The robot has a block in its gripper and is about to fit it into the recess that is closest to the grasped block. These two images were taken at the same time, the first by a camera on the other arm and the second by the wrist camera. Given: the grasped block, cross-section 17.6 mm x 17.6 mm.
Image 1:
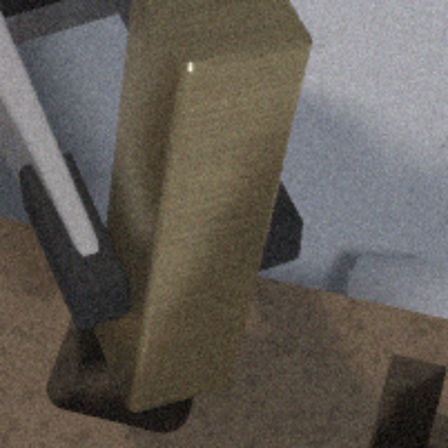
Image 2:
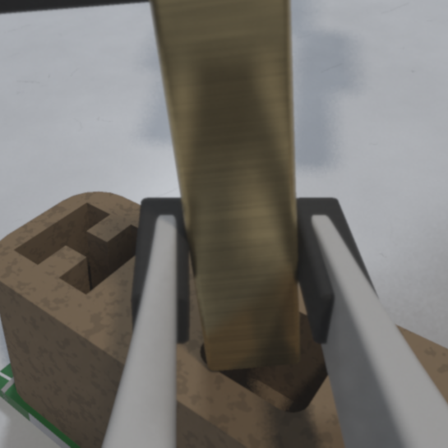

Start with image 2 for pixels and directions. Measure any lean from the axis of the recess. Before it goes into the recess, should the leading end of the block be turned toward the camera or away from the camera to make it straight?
toward
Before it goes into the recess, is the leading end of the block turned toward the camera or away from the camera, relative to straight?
away
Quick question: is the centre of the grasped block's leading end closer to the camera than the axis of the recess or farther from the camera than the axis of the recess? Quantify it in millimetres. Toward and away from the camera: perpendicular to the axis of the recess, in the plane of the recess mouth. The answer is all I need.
farther, 1.4 mm
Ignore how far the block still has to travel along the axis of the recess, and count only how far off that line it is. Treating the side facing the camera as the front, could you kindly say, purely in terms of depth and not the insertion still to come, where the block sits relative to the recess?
Behind it
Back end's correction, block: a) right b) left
a
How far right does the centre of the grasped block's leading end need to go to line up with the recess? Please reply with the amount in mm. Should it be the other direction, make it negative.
+4.9
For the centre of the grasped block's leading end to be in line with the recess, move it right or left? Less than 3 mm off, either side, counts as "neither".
right
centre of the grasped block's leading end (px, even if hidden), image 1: (162, 358)
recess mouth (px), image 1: (131, 360)
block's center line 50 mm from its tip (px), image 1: (199, 144)
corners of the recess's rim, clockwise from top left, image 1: (83, 285), (219, 317), (181, 438), (39, 403)
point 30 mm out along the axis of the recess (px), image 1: (125, 252)
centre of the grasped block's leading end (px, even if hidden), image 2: (249, 332)
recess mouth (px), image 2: (273, 346)
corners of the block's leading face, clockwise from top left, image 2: (208, 305), (283, 298), (297, 363), (211, 370)
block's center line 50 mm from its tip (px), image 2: (229, 114)
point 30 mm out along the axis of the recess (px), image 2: (287, 226)
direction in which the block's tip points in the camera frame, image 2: [0.13, 0.84, 0.52]
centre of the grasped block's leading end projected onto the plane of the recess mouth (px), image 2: (249, 337)
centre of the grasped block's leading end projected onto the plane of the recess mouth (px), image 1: (162, 362)
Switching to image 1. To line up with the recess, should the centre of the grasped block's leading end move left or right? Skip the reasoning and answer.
left
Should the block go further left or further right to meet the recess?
left
